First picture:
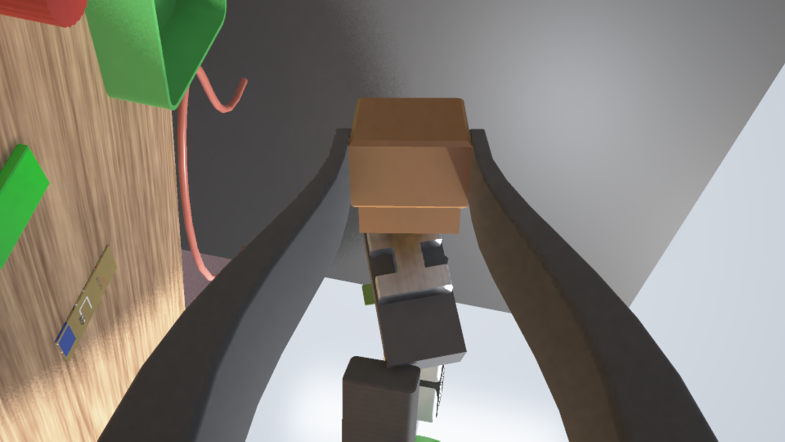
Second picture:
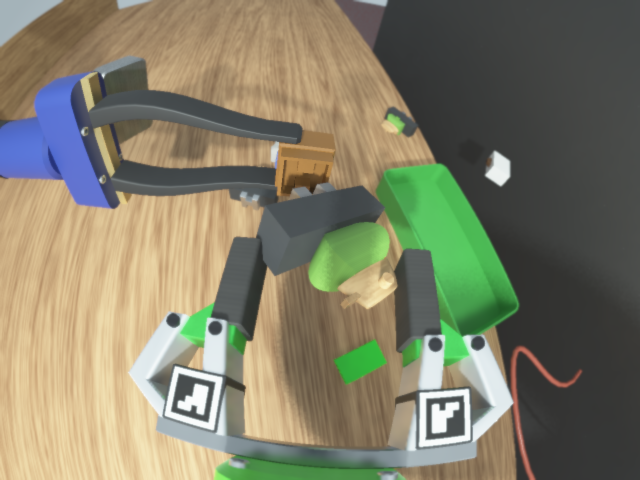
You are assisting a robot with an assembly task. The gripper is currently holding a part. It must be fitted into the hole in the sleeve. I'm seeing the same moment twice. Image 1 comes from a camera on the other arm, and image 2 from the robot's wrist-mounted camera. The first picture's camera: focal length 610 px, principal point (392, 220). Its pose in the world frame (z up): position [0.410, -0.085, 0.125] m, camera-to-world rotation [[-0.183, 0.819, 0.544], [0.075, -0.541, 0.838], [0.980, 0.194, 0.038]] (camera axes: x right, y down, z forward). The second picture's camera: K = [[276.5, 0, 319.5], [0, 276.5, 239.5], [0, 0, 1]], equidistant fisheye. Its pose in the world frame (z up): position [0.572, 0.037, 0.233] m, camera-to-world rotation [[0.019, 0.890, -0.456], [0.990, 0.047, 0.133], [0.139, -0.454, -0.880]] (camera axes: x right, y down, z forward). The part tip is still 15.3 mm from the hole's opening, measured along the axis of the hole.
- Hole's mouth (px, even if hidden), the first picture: (409, 207)
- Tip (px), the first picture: (409, 257)
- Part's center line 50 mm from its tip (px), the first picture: (403, 305)
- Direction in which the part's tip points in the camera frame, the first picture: [0.01, -0.38, -0.93]
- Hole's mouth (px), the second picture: (303, 179)
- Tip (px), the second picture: (303, 202)
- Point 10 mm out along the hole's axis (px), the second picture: (303, 194)
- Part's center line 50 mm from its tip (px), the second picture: (382, 294)
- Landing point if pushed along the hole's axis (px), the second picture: (303, 179)
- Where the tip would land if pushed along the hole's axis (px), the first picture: (409, 207)
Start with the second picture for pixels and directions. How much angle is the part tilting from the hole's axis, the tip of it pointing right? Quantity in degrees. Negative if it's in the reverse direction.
-34
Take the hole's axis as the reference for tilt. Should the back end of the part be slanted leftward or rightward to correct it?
It should be slanted leftward.
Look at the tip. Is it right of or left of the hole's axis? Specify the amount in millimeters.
Left, 0.1 mm
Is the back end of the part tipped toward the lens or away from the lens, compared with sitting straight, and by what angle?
Away from the lens, 8°
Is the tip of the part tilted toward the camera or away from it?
toward
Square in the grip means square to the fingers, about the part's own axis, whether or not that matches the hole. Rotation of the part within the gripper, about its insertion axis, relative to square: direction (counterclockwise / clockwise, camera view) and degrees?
clockwise, 26°
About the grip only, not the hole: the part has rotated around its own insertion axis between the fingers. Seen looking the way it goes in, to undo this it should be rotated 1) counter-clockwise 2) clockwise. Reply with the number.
1
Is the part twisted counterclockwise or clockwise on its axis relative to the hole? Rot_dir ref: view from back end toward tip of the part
Clockwise
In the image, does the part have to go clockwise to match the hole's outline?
No.
